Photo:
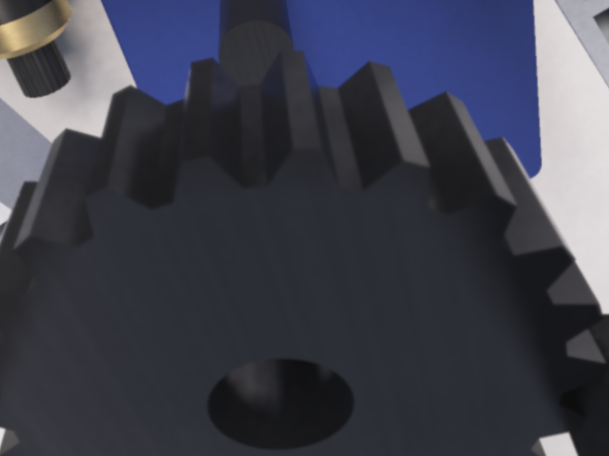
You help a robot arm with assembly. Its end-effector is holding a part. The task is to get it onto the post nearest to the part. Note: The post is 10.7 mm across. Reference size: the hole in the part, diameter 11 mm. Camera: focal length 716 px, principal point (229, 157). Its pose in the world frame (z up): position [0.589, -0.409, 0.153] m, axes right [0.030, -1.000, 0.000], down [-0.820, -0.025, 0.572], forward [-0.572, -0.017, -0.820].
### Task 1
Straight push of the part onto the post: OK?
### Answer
Yes. It's lined up and straight, so push it straight on.
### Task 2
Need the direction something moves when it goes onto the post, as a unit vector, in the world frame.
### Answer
[0.00, 0.00, -1.00]
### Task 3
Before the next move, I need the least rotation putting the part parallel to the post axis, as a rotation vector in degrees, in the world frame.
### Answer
[0, 0, 0]
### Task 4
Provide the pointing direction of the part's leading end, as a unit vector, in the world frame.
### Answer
[0.00, 0.00, -1.00]
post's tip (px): (256, 56)
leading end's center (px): (272, 288)
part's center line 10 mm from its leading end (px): (278, 382)
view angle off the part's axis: 45°
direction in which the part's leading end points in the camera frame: [0.00, -0.57, 0.82]
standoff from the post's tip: 45.0 mm
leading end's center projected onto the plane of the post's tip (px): (256, 56)
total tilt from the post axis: 0°
